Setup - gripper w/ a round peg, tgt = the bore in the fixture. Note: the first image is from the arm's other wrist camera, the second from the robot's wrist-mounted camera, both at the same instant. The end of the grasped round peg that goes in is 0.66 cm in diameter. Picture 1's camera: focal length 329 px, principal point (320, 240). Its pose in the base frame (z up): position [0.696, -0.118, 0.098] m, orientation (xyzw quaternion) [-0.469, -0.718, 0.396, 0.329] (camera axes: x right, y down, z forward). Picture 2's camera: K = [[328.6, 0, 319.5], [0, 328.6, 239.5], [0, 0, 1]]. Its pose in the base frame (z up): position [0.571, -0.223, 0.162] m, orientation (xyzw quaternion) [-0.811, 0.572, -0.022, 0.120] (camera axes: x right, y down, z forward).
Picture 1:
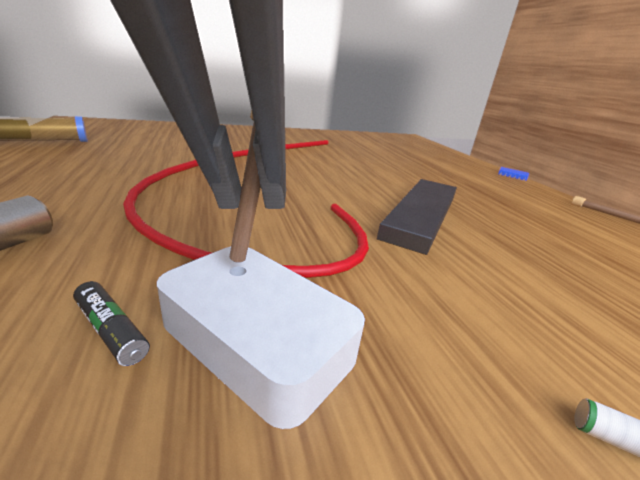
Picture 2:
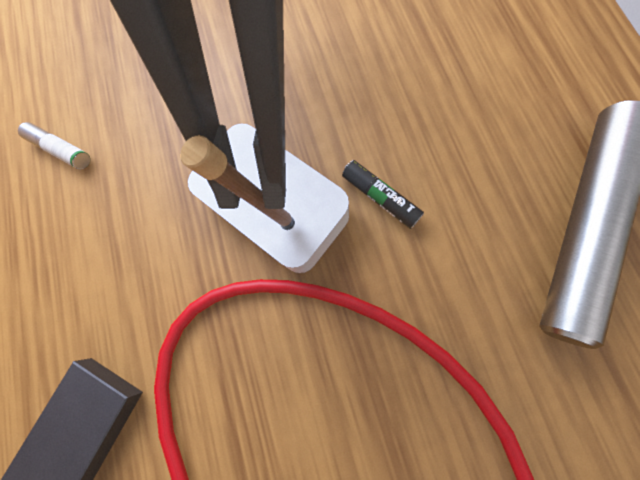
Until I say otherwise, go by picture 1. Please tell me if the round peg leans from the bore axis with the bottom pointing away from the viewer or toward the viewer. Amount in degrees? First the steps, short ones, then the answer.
If it were straight, the round peg would be seen about 58° from end-on
It's seen about 56° from end-on
Its upper end leans 58 - 56 = 2° toward the viewer, so its bottom points away from the viewer
So: away, 2°

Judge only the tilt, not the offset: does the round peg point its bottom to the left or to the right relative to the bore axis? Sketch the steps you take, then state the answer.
Bottom at (237, 258)
30 mm back along its center line: (250, 190)
If it were straight, that would be at (236, 187)
The difference has a component of 14.6 px to the right
At about 2.87 px/mm, that's 14.6 / 2.87 = 5.1 mm
Its upper end leans asin(5.1 / 30) = 10° that way, so its bottom points to the left
So: left

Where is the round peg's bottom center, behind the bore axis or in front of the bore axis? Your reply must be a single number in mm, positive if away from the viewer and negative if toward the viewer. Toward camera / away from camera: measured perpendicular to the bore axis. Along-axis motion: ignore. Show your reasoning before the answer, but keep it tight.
Picture 1: bottom at (237, 258), bore at (237, 271)
Picture 2: bottom at (285, 219), bore at (287, 222)
Let g be the gap along the axis, d the offset away from picture 1's camera, and s the offset to the right in picture 1
s ≈ -0.1 mm
In picture 1 it looks 5.0 mm out along the axis: 0.83 g + 0.56 d = 5.0
In picture 2 it looks 1.9 mm out along the axis: 0.33 g - 0.87 d + 0.37 s = 1.9
Solving: g = 6.0 mm, d = 0.0 mm
So: 0.0
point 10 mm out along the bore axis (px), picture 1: (237, 250)
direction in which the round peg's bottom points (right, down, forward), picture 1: [-0.28, 0.84, 0.46]
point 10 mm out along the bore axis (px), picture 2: (282, 216)
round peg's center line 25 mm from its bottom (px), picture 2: (259, 200)
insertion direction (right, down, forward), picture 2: [0.10, 0.22, 0.97]
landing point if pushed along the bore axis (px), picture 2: (287, 223)
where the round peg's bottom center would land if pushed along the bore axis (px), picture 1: (237, 271)
